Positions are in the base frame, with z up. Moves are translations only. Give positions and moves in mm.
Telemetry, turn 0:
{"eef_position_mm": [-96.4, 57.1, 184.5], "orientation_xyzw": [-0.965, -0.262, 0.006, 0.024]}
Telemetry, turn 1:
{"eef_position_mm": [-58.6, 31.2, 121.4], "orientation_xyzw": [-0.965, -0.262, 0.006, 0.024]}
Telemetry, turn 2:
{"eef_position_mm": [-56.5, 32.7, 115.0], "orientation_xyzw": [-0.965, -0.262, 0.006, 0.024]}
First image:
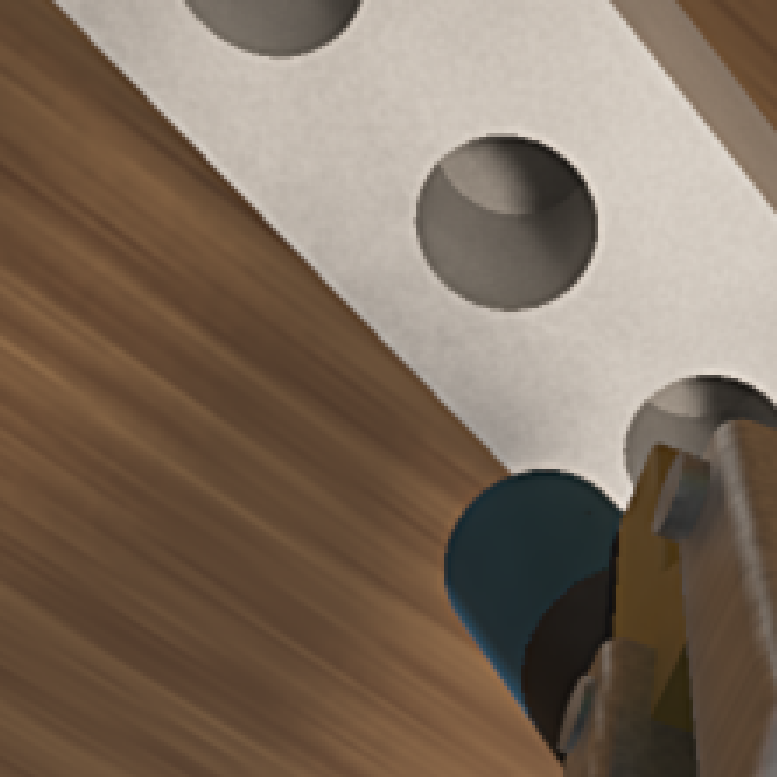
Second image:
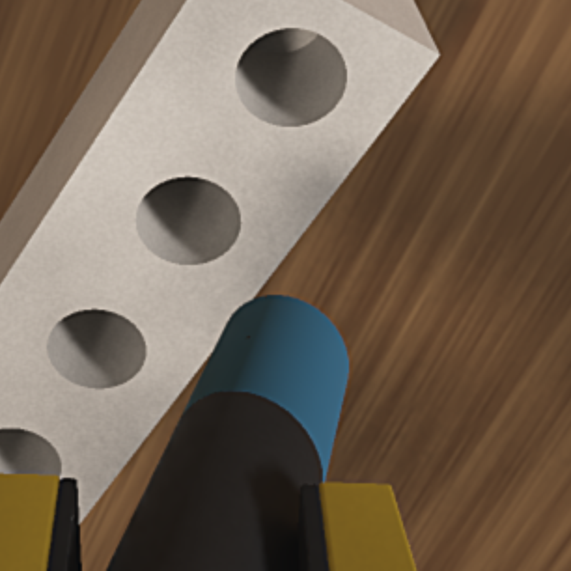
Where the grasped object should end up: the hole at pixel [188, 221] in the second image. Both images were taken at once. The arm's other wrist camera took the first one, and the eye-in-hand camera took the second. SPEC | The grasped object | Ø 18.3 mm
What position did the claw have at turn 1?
[-58.6, 31.2, 121.4]
